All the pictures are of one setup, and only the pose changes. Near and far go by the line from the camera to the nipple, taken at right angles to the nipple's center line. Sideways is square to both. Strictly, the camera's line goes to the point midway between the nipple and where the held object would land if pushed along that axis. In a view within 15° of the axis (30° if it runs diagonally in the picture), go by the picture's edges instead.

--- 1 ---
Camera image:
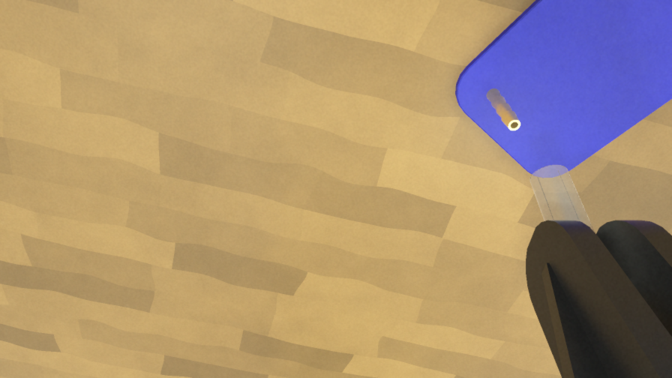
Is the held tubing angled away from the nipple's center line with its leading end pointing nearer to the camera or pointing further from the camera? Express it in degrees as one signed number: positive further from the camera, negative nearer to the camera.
-17

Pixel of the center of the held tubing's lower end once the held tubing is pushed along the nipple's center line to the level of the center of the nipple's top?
x=514, y=125

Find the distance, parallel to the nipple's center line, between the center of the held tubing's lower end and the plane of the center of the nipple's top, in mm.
25.8 mm

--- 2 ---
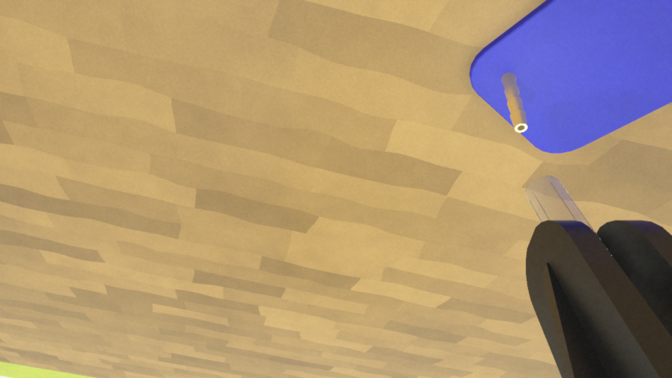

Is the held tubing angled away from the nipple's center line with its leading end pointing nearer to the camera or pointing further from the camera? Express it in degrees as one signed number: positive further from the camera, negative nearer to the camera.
8

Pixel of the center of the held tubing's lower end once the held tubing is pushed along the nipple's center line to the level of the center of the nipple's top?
x=524, y=120

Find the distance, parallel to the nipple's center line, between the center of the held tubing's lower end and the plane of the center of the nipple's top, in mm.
24.3 mm

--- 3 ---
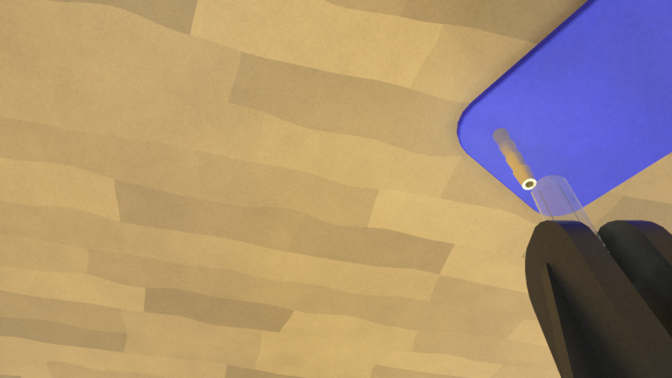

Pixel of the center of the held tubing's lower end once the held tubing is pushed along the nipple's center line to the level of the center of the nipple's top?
x=546, y=183

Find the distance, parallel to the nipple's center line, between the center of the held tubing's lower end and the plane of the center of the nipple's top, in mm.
1.8 mm

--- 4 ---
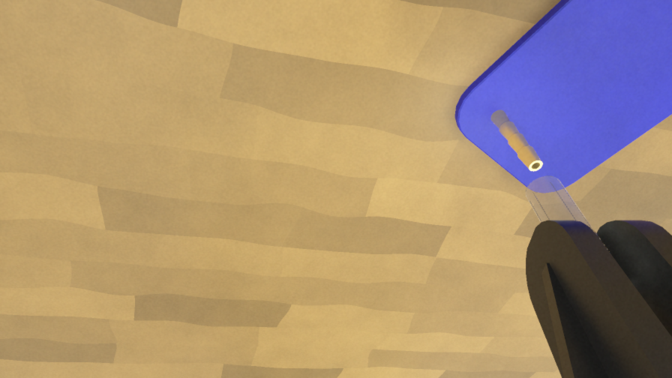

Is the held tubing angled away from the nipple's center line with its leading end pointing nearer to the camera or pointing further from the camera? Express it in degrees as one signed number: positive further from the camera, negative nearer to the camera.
6

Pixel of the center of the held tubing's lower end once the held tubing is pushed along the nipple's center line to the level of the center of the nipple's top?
x=532, y=174

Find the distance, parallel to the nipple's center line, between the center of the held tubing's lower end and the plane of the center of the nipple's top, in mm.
5.2 mm

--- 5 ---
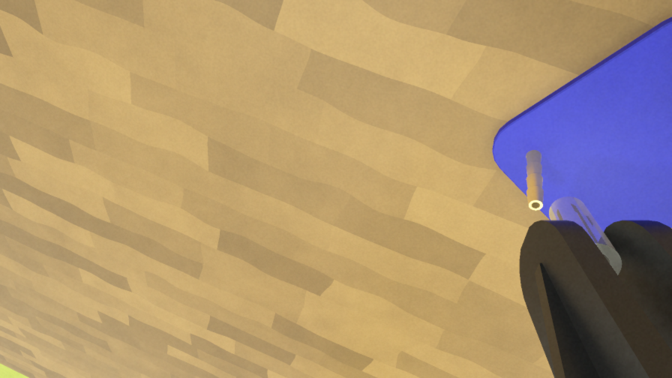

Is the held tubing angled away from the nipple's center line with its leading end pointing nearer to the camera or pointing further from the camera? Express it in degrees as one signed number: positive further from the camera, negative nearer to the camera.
21

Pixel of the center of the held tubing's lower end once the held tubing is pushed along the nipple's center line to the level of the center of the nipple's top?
x=566, y=203

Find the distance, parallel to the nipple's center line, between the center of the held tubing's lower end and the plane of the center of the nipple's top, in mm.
3.5 mm

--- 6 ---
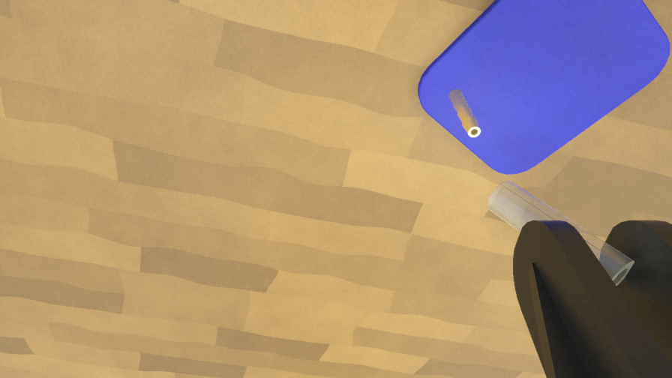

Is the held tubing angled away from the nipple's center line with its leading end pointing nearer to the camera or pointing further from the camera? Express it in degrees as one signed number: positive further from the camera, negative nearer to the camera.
-18

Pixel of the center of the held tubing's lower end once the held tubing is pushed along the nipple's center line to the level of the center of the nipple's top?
x=472, y=139

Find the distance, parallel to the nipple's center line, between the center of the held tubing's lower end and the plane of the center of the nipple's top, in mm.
24.7 mm

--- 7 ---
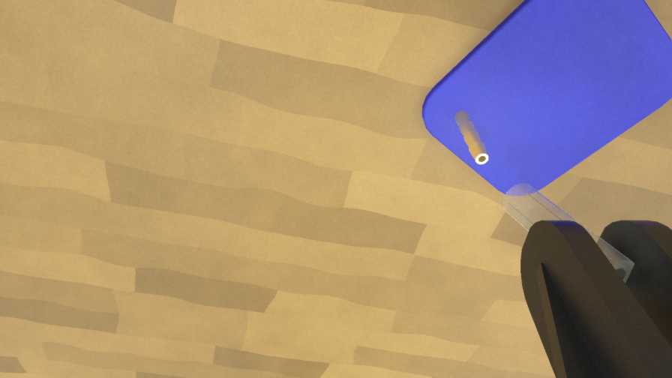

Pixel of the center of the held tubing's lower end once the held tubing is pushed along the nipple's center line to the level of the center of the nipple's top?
x=498, y=163

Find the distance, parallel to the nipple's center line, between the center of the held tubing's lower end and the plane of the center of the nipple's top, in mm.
13.9 mm

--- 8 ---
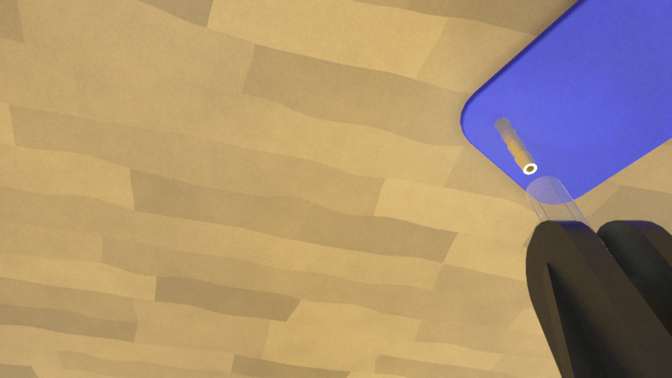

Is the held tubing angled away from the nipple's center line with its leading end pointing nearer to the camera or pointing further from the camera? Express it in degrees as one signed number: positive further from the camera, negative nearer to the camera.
0

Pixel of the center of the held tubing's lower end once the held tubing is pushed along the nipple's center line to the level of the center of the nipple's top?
x=530, y=169

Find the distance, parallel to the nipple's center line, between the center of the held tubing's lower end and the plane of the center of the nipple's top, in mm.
8.1 mm
